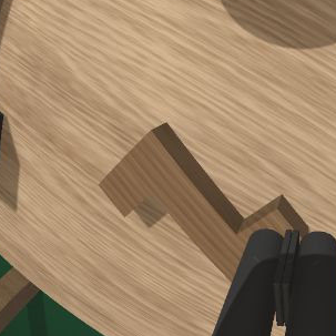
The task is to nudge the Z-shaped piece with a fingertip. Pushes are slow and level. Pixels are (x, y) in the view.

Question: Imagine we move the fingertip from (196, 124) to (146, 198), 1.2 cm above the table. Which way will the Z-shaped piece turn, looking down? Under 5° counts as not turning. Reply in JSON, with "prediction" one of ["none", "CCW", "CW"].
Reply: {"prediction": "CCW"}
